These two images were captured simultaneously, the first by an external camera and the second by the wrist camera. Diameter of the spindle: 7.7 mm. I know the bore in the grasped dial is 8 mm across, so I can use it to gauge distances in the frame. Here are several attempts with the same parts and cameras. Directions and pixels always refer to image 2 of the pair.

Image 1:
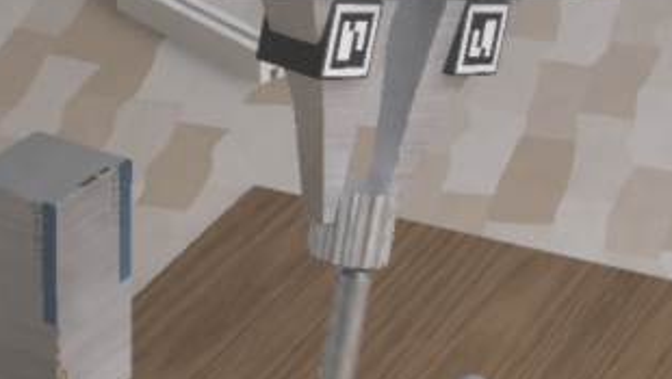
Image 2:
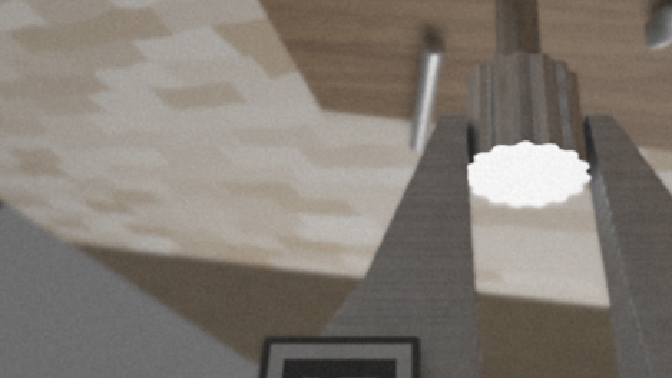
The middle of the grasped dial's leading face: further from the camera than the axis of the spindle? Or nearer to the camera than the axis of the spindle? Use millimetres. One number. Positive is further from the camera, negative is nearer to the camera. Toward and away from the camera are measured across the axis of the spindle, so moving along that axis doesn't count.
-2
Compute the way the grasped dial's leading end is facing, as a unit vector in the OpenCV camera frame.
[0.06, -0.77, 0.64]
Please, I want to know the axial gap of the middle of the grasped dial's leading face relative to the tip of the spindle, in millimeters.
2

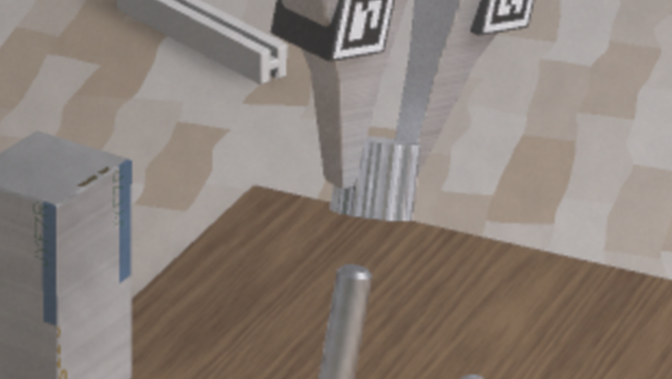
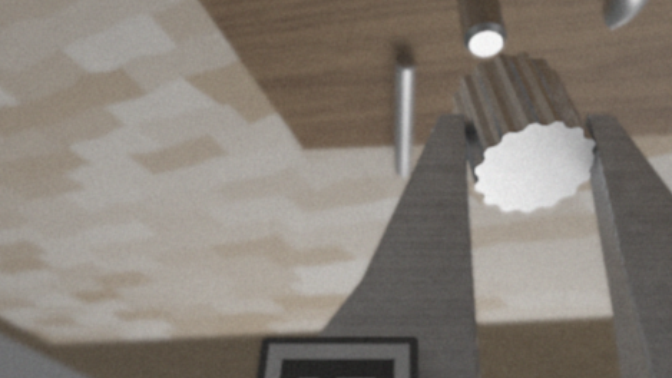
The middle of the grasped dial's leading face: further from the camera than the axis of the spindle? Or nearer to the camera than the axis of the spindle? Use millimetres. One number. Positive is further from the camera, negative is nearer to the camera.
1
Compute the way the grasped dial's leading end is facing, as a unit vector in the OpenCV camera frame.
[-0.16, -0.59, 0.79]
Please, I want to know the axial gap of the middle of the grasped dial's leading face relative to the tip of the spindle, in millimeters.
12

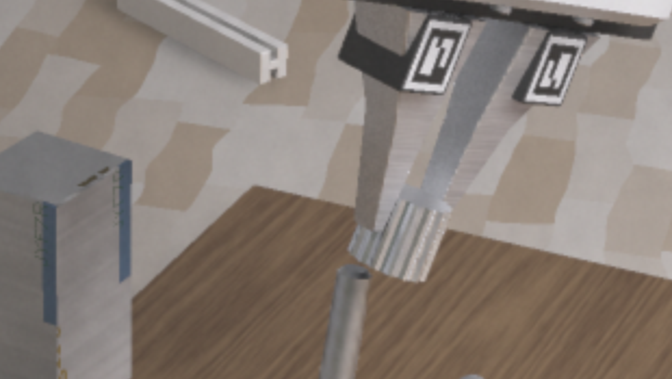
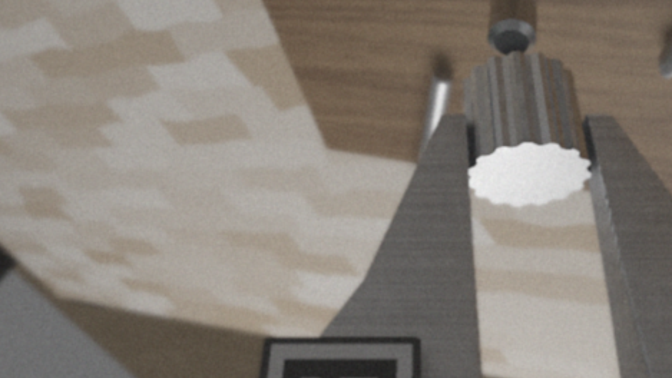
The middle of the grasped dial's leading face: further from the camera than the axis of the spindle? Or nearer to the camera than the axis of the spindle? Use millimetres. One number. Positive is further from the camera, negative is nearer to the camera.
7
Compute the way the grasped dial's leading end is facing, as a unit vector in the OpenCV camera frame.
[0.00, -0.77, 0.64]
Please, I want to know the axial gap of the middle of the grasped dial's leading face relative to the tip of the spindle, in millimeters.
3

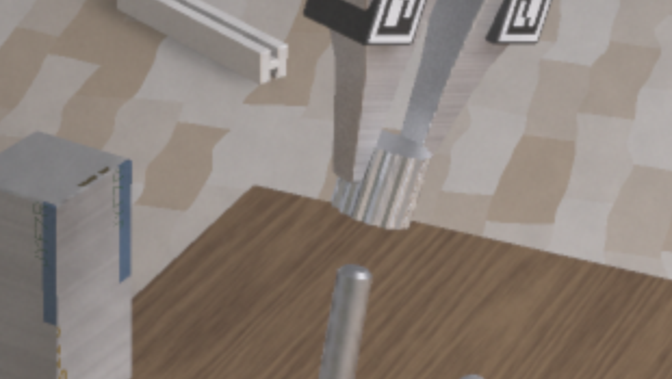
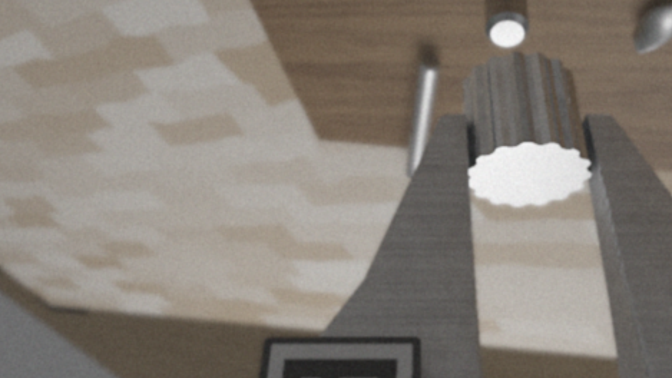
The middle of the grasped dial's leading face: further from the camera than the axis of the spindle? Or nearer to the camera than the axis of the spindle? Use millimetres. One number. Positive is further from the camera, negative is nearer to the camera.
1
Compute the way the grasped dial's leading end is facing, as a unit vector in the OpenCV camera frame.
[0.00, -0.77, 0.64]
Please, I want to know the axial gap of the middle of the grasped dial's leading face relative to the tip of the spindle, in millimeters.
12
